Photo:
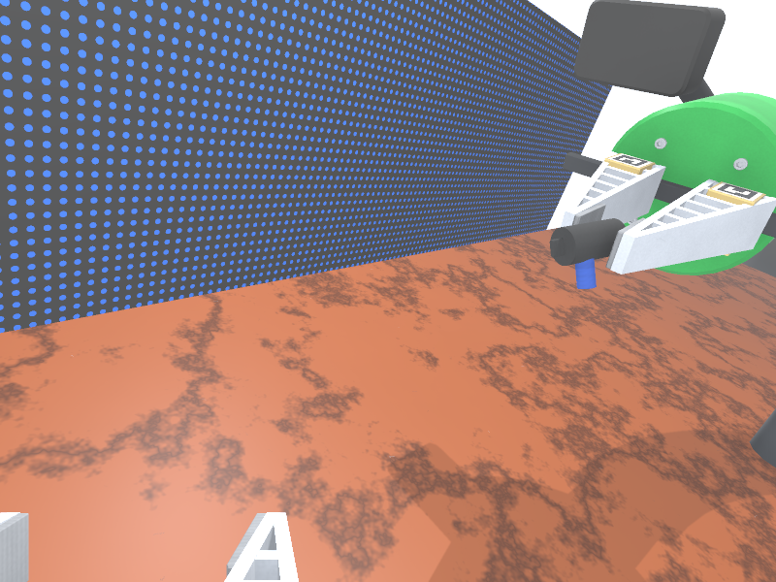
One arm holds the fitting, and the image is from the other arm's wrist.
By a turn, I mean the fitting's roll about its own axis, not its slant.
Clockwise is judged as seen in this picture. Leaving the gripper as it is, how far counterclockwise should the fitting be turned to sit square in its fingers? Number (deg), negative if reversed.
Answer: -27

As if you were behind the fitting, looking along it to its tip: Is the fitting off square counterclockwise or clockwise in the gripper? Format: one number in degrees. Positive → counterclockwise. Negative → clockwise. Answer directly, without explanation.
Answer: -27

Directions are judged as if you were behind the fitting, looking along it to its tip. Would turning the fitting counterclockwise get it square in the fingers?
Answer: Yes

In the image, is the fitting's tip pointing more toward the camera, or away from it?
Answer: Toward

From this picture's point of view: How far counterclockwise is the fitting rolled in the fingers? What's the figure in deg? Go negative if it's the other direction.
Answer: 27
